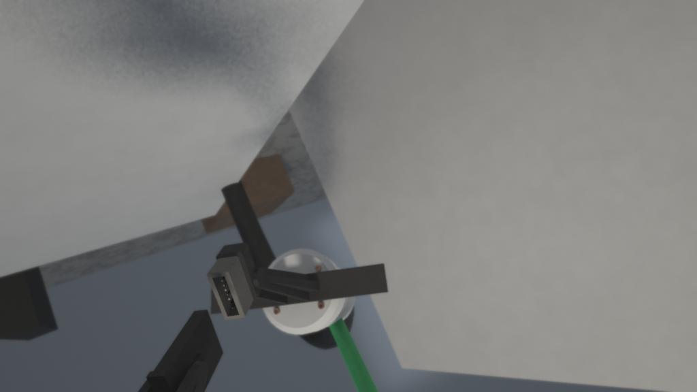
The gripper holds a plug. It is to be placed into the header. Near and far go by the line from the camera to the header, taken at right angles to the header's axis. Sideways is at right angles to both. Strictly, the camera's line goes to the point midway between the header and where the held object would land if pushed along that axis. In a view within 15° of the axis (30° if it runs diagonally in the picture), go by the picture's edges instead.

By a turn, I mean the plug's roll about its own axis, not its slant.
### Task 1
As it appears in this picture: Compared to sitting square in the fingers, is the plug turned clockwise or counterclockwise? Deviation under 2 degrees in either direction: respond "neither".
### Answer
Counterclockwise
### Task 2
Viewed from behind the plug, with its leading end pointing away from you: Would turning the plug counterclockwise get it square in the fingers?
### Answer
No
